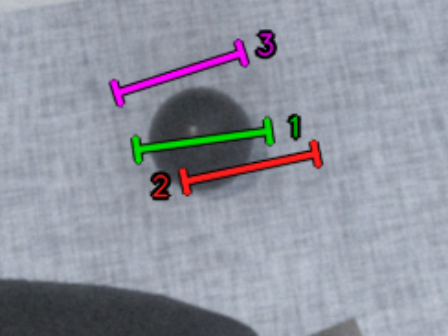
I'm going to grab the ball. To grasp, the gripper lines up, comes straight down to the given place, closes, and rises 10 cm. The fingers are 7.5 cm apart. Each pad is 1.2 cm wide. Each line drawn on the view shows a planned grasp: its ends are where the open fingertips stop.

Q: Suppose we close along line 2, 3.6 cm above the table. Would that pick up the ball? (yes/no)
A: no
